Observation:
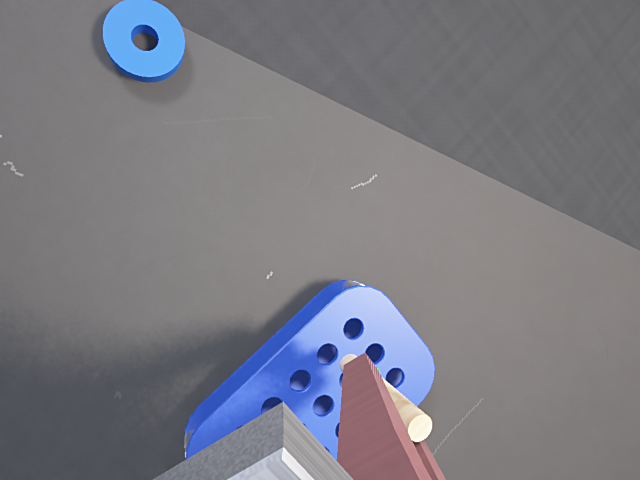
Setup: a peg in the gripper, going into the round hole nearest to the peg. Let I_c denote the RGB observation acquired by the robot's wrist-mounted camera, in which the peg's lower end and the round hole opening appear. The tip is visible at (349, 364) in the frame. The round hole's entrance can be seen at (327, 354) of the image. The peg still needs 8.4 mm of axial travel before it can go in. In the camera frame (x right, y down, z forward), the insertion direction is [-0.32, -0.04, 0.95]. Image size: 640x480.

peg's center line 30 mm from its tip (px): (404, 414)
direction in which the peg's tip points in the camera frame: [-0.37, -0.14, 0.92]
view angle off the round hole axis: 26 degrees
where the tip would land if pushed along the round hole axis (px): (339, 356)

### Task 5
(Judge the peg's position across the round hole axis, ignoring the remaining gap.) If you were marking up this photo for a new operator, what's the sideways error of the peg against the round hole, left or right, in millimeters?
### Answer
Right, 4 mm

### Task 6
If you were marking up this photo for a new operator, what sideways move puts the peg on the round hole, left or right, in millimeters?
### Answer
Left, 4 mm

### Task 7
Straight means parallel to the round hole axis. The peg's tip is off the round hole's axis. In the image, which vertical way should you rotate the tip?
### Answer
Down

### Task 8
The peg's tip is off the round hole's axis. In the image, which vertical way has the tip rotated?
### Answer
Up

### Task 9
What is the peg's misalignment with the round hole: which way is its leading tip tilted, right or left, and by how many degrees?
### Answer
Left, 3 degrees

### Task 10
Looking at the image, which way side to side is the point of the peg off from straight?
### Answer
Left
